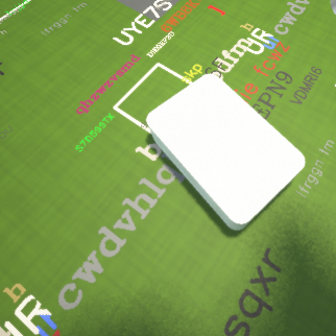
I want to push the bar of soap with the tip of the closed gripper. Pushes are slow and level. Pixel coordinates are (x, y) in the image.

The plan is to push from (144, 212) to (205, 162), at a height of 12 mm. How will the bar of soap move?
It slides along with almost no turn.
